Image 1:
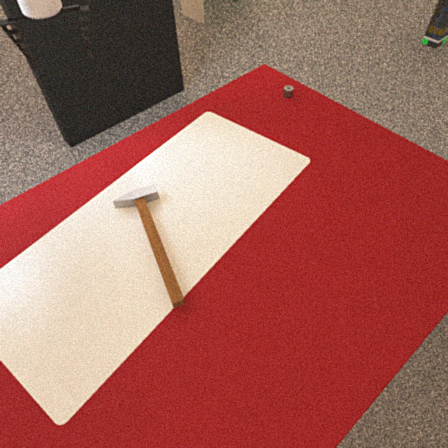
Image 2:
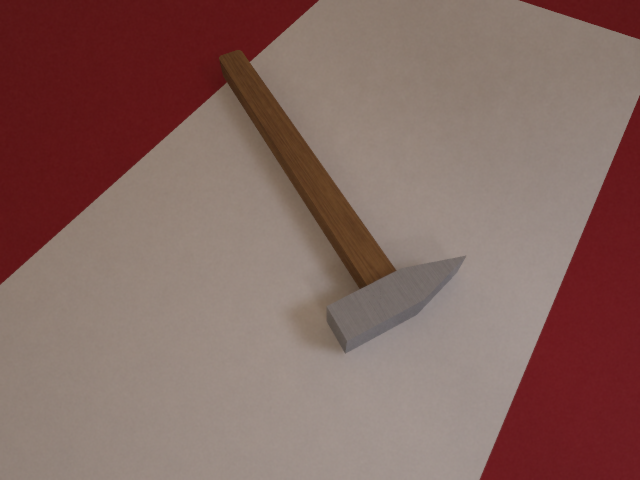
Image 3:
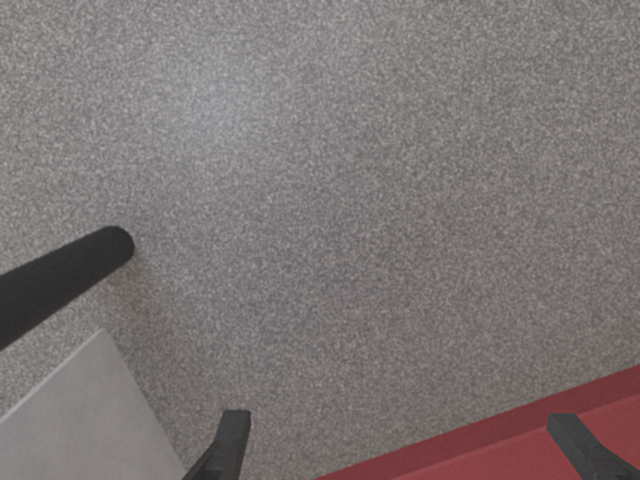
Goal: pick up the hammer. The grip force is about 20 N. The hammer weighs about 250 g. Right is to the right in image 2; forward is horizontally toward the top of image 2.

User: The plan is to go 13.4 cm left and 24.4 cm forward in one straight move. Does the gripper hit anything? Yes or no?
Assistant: No
